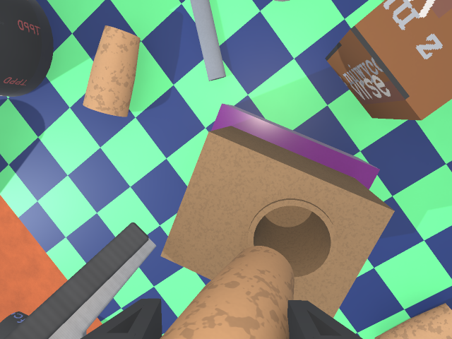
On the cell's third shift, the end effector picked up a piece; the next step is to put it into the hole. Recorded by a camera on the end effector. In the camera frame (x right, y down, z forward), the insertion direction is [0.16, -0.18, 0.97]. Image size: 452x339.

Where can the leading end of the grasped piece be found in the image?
[262, 275]
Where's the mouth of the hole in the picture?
[291, 242]
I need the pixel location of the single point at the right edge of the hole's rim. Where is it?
[330, 243]
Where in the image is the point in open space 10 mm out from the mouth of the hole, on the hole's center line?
[293, 258]
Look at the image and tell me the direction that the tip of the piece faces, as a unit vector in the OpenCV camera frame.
[0.34, -0.17, 0.92]
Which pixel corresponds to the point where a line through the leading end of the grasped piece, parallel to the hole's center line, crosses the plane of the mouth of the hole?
[263, 264]
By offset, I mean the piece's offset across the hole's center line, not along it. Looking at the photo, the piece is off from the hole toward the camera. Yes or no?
No
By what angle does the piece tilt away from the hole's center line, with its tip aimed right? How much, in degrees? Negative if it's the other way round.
+11
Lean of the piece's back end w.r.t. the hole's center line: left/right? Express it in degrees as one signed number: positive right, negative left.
-11
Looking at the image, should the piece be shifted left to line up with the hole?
No
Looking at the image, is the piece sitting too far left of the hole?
Yes
